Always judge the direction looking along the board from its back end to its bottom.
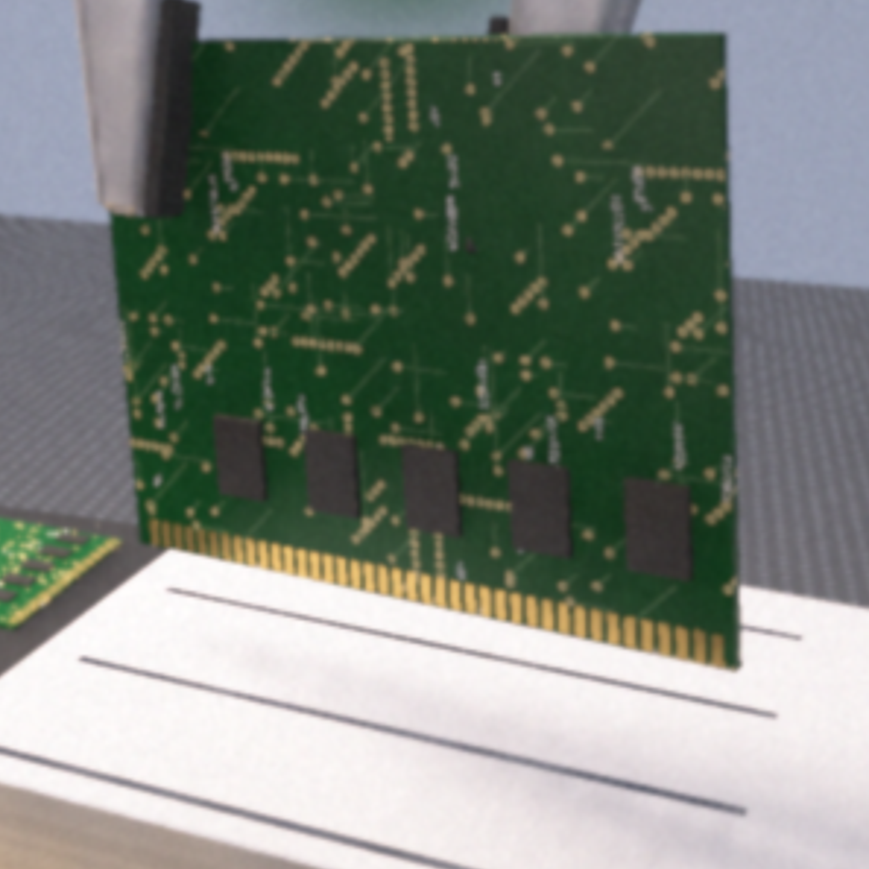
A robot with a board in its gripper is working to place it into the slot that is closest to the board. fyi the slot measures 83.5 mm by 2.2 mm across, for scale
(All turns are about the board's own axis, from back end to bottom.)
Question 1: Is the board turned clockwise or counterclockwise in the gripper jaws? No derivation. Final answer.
Clockwise
